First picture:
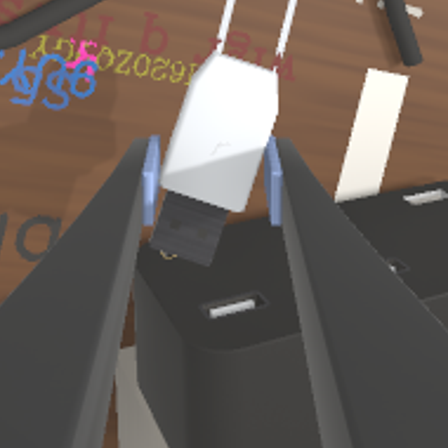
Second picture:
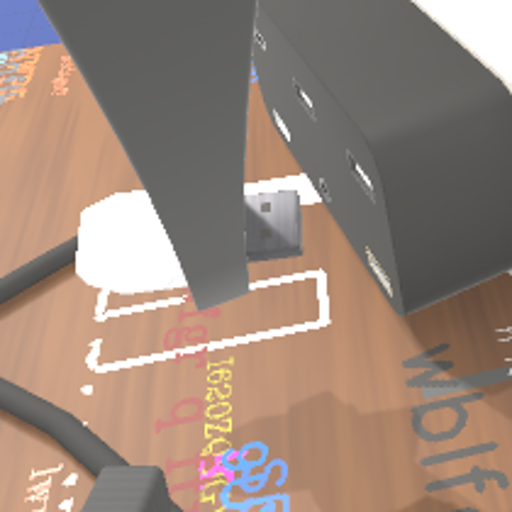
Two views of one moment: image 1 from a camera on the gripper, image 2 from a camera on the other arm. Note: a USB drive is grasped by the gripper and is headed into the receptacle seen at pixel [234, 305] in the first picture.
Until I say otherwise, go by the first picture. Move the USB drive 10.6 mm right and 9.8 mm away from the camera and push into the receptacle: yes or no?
No. Tilt the USB drive's tail end 20° left and 7° toward the camera, pivoting on its leading end. Twist it 22° counterclockwise, as seen from its tail end. Then make that move, and push it straight in.
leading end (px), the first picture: (179, 253)
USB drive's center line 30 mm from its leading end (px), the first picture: (230, 103)
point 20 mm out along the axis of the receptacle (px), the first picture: (232, 213)
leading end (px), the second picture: (300, 221)
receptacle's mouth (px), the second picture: (360, 176)
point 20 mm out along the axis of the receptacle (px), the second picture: (266, 210)
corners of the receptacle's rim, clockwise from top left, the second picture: (347, 151), (370, 182), (374, 201), (351, 170)
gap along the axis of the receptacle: 16.6 mm
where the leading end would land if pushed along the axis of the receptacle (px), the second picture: (383, 190)
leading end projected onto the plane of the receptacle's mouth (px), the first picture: (181, 334)
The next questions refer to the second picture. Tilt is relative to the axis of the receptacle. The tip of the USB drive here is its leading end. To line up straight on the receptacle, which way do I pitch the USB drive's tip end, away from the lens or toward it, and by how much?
Away from the lens, 17°
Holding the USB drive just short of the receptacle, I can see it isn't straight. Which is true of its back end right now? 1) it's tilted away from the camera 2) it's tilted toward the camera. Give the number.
1
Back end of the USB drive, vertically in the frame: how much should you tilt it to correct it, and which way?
14°, down
